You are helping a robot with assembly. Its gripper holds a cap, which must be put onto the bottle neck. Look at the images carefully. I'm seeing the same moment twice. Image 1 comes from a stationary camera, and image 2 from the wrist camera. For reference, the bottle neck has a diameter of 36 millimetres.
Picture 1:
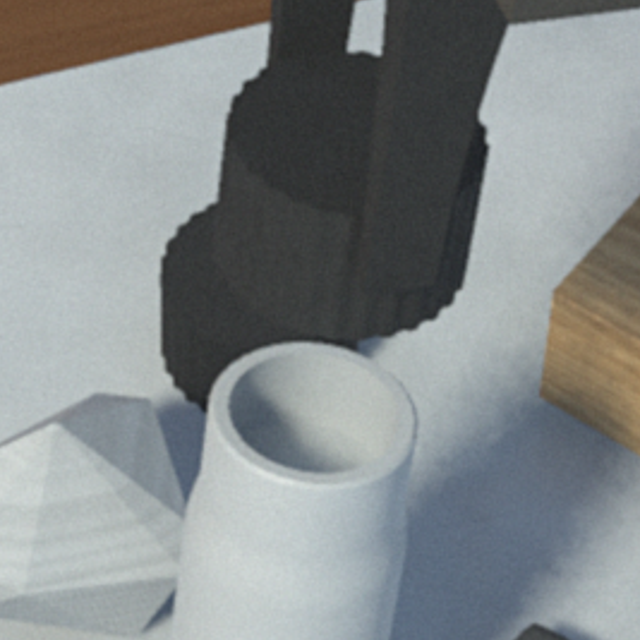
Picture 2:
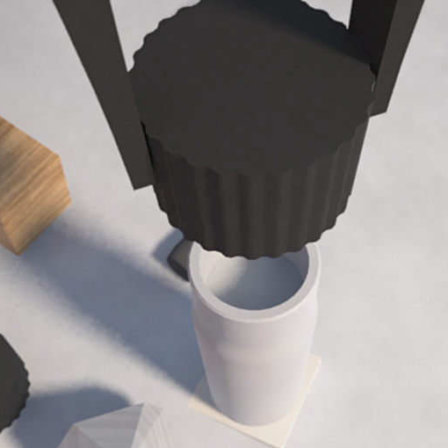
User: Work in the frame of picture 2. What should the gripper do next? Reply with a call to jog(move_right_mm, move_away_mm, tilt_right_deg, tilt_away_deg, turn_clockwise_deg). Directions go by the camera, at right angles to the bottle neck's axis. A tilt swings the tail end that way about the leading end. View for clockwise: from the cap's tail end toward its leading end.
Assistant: jog(0.1, -0.1, 0, 0, 0)
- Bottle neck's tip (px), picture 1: [313, 412]
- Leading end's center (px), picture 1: [339, 253]
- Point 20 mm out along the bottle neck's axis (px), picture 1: [327, 326]
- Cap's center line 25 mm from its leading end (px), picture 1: [357, 135]
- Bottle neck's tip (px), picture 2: [254, 260]
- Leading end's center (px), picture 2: [253, 173]
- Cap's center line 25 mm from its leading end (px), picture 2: [252, 79]
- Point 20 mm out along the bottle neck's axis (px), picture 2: [253, 217]
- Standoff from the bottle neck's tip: 36.2 mm
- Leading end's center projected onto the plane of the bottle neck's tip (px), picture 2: [254, 260]
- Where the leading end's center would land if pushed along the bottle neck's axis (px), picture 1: [314, 411]
